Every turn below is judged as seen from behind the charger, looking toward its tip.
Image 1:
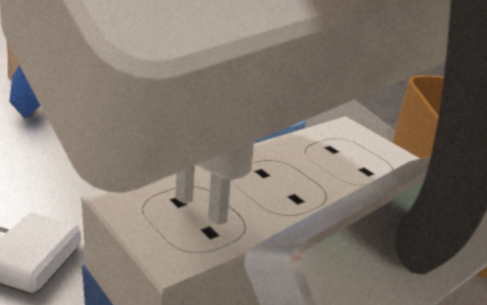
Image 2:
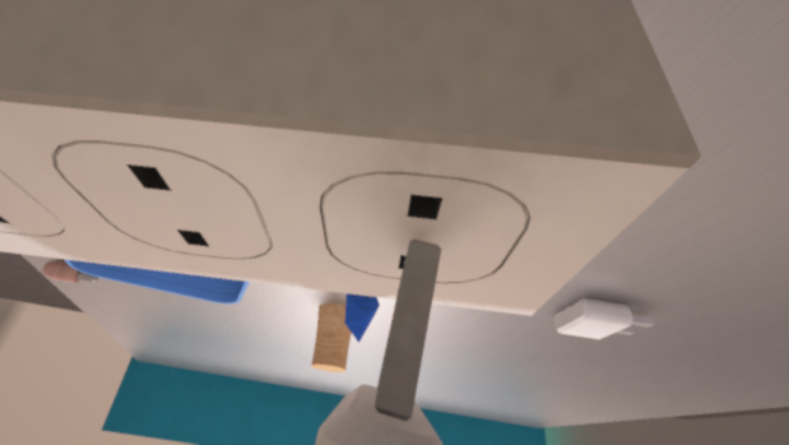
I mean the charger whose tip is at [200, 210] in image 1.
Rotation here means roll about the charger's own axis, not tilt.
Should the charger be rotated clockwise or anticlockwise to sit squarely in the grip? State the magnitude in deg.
3° clockwise
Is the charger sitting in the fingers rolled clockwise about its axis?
no
